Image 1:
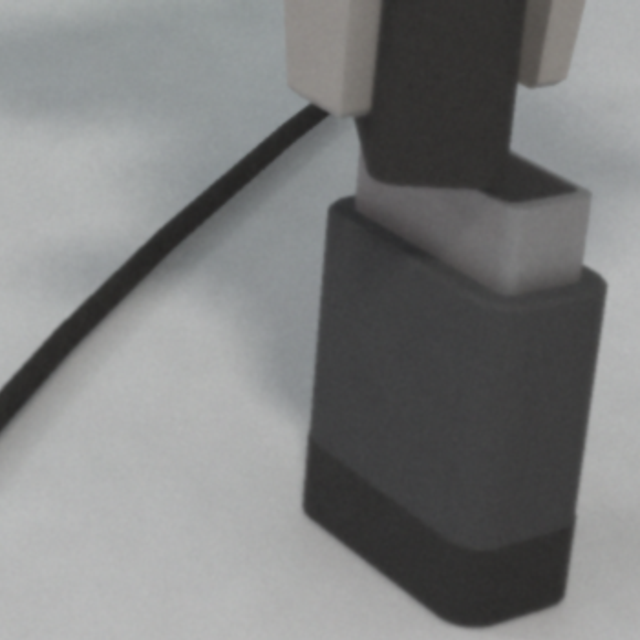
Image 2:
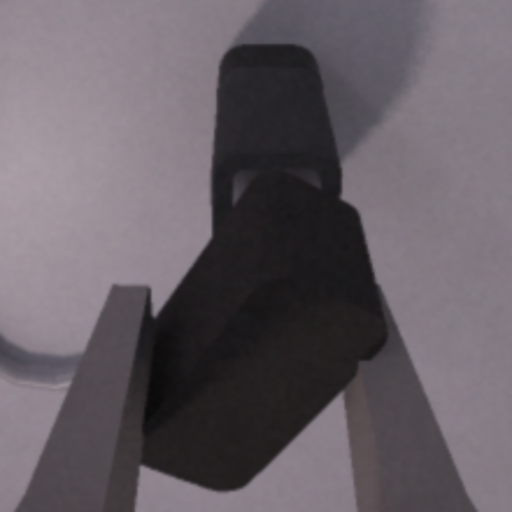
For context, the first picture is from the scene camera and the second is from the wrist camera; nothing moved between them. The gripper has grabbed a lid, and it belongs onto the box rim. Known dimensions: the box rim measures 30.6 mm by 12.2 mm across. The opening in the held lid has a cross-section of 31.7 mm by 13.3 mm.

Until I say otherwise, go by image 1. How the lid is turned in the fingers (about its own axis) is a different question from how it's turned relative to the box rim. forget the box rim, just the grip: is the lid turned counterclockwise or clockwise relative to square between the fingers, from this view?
clockwise

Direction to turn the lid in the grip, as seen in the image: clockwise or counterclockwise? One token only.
counterclockwise

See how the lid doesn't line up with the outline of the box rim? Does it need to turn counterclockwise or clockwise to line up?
counterclockwise

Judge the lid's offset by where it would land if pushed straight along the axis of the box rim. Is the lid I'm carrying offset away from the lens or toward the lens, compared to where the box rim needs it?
It's offset away from the lens.

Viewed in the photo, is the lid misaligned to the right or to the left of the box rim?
Left
